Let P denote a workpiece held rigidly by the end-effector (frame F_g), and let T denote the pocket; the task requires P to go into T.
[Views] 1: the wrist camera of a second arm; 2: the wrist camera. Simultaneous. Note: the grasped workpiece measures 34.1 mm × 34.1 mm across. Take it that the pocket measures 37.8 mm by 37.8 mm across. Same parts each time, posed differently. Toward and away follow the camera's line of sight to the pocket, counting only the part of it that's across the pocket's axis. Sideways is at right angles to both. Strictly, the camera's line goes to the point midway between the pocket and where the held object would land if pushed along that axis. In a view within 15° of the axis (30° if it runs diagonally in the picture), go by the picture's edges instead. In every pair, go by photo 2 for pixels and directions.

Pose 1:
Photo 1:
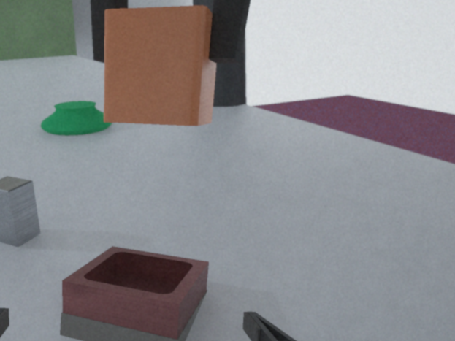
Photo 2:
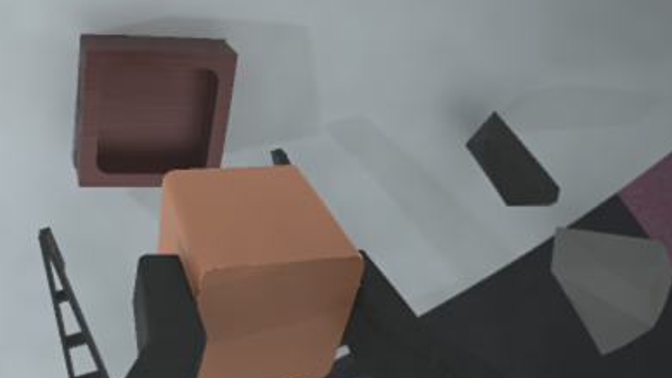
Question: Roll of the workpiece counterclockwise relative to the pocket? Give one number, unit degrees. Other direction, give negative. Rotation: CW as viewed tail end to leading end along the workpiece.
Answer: 3
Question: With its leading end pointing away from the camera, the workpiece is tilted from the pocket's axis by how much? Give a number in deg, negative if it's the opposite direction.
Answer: 0
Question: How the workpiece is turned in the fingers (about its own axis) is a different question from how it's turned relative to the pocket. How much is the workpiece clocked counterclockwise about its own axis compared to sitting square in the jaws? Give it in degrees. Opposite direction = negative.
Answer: 3
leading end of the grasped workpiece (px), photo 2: (226, 229)

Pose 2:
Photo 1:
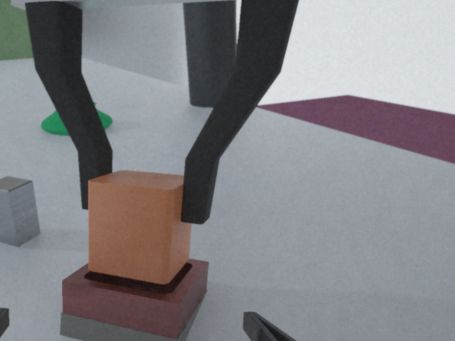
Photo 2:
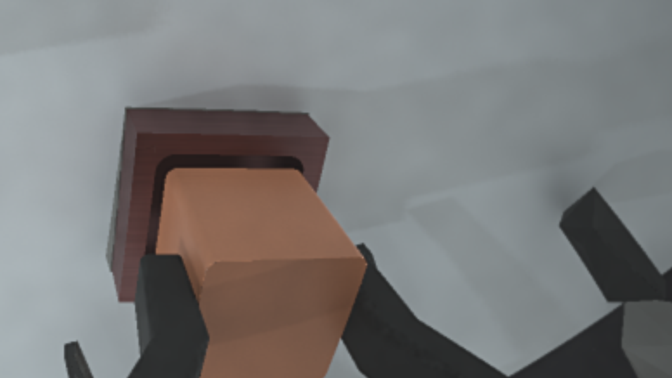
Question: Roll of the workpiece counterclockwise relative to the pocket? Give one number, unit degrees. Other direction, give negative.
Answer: 0
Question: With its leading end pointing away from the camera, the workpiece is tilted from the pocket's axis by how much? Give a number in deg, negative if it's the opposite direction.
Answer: 0
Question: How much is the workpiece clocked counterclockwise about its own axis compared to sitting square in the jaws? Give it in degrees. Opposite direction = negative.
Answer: 0
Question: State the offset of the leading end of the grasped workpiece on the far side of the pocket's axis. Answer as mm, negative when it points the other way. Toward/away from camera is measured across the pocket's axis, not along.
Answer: 0.0
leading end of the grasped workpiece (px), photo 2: (226, 231)

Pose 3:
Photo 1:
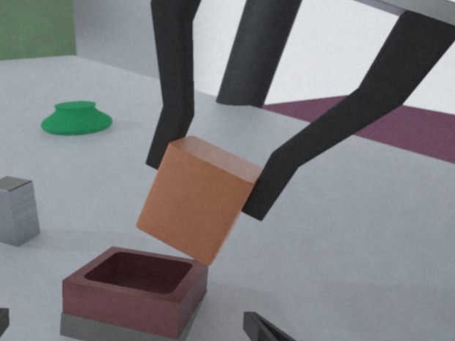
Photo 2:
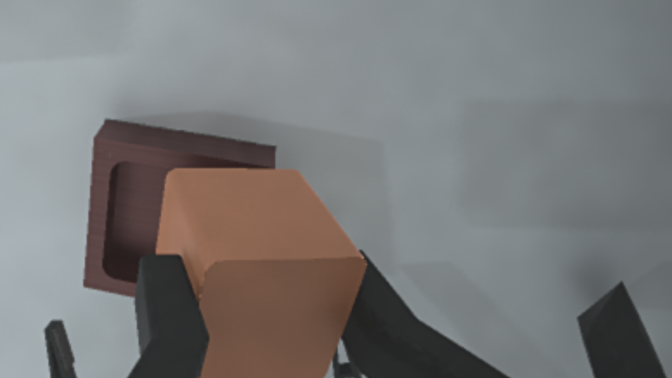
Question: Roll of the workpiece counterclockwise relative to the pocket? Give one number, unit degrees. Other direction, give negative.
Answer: 0
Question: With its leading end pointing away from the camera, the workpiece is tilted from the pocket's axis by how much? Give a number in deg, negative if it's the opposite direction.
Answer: -1
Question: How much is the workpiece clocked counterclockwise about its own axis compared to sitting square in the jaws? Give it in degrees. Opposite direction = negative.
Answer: 0
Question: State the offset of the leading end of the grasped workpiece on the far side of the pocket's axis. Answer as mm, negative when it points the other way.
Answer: -12.7
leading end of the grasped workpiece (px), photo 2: (226, 231)

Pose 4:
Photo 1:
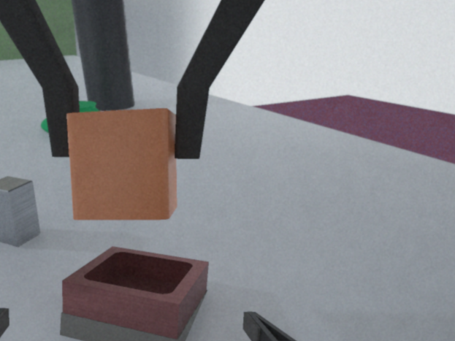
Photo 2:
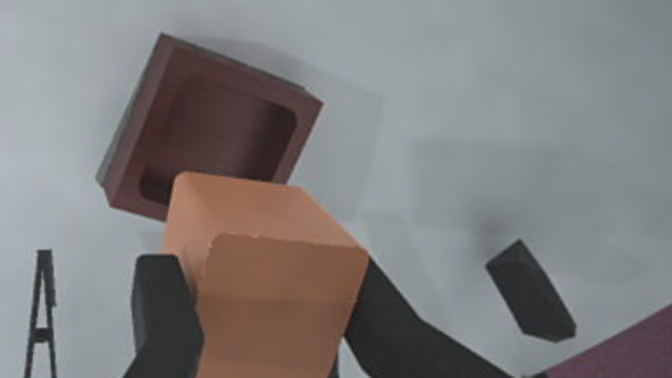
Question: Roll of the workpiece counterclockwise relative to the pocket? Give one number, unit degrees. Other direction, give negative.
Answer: 11
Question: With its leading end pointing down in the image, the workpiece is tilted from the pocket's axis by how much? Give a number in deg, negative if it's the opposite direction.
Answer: 6
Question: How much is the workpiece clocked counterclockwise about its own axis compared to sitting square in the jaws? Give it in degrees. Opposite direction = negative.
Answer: -6
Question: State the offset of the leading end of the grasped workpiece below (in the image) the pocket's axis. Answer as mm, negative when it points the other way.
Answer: 12.5
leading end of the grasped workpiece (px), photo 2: (229, 245)

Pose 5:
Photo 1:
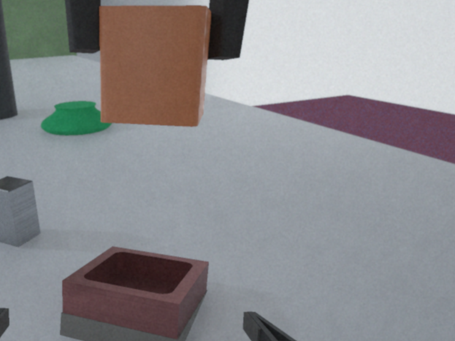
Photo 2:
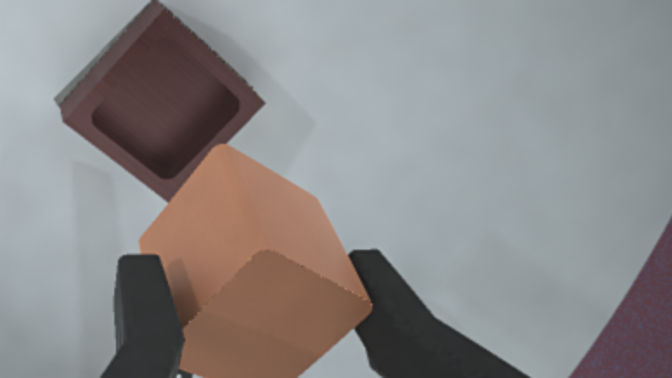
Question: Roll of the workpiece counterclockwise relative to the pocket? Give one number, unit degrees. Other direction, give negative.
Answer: 10
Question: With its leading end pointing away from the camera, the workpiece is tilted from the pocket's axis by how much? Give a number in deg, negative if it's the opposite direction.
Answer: -4
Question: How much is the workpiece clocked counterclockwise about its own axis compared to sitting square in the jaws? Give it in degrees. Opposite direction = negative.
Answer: -28
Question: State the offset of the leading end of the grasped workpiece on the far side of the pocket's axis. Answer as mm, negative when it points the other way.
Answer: 3.8
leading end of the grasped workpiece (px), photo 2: (230, 223)

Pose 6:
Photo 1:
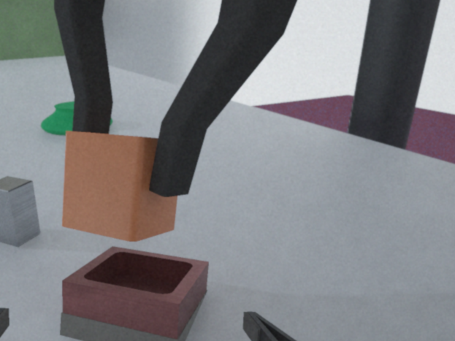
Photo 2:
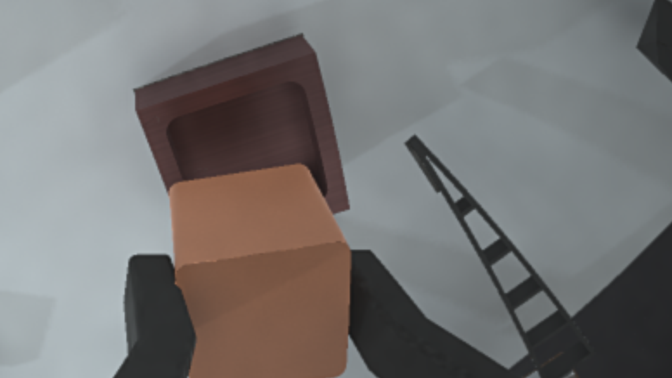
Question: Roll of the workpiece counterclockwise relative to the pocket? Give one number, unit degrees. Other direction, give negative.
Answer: -10
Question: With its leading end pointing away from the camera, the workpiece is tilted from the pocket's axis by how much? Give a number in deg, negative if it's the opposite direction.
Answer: 5
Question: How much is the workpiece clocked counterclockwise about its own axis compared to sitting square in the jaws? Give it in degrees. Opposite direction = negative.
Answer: 15
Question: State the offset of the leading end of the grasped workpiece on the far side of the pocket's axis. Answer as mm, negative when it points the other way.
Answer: 7.9
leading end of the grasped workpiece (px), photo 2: (245, 236)
